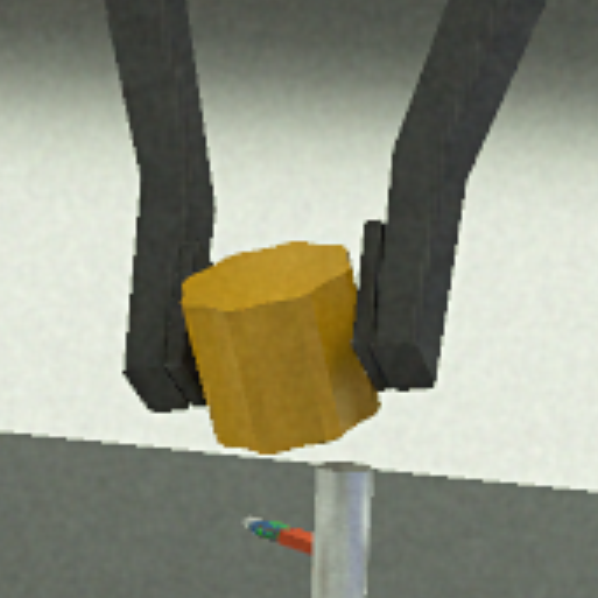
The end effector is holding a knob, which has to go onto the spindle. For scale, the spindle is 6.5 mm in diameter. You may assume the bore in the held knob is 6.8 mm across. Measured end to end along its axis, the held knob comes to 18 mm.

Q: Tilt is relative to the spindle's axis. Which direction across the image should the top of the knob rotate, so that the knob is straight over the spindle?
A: Right

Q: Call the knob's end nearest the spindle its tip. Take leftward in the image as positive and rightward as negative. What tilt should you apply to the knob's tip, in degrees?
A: 14.3°

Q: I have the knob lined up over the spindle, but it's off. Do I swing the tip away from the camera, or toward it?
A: Toward the camera.

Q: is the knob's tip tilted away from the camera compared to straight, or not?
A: yes

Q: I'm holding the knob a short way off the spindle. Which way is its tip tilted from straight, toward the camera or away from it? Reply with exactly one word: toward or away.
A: away

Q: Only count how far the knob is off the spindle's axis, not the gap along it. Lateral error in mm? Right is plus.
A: -5.6 mm

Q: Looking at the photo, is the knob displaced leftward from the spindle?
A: Yes
